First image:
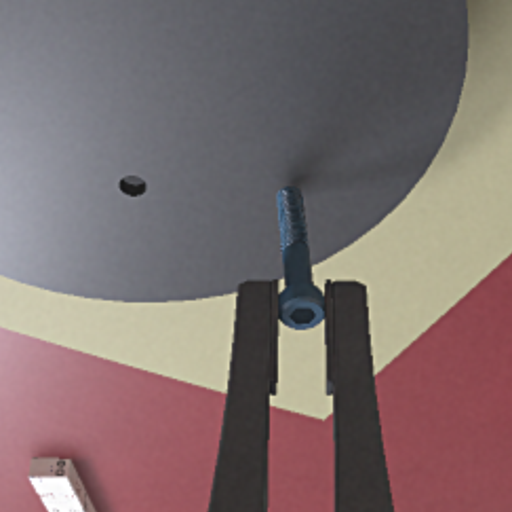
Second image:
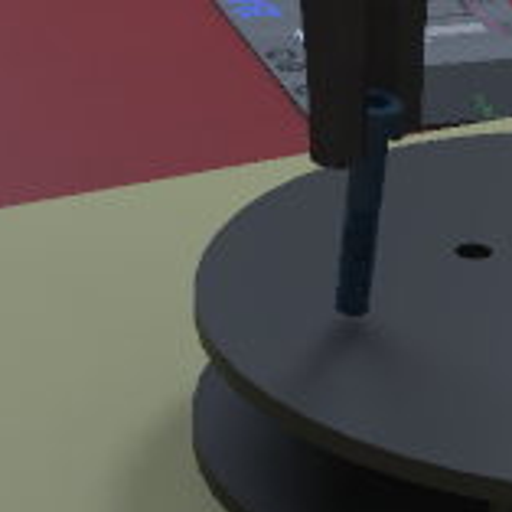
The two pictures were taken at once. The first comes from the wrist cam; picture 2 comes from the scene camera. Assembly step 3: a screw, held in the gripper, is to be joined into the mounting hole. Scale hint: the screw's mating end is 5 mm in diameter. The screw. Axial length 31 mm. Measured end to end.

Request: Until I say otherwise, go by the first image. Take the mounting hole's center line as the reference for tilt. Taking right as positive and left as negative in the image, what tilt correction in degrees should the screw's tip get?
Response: 2°
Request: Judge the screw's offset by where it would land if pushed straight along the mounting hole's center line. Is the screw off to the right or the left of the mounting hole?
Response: It's off to the right.
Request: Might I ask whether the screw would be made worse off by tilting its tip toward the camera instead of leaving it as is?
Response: No
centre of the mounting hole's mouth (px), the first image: [132, 186]
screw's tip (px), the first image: [289, 195]
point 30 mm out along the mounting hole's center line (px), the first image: [114, 310]
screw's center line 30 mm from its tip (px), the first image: [302, 311]
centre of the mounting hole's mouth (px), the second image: [473, 251]
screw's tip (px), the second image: [352, 308]
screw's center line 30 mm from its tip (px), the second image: [373, 109]
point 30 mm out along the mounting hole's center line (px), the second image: [486, 50]
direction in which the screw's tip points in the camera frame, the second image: [-0.06, 0.79, 0.60]
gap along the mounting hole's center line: 2 mm
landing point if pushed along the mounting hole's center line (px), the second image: [351, 320]
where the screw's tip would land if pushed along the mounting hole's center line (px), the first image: [289, 188]
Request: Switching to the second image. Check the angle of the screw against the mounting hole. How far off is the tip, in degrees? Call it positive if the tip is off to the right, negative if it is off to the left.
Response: -3°
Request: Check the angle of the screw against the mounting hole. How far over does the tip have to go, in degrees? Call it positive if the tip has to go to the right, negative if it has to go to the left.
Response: +3°
